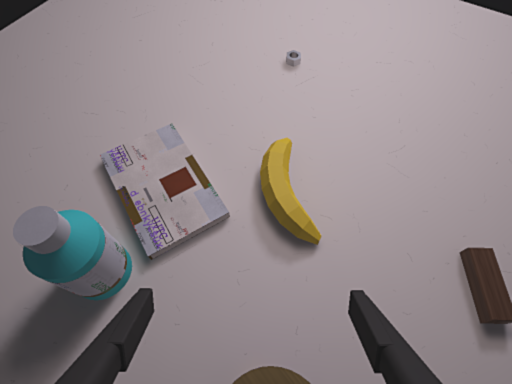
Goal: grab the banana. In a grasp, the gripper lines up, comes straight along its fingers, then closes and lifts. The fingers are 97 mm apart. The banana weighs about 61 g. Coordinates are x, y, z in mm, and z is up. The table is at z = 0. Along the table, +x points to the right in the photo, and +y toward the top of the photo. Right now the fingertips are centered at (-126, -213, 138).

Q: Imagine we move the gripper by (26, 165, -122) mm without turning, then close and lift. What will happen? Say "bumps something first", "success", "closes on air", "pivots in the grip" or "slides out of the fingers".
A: success

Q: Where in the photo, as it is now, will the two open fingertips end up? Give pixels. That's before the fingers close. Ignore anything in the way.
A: (231, 162) and (321, 163)

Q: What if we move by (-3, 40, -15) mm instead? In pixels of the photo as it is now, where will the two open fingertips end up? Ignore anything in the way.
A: (165, 235) and (327, 237)

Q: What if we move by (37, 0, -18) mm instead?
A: (230, 306) and (406, 308)
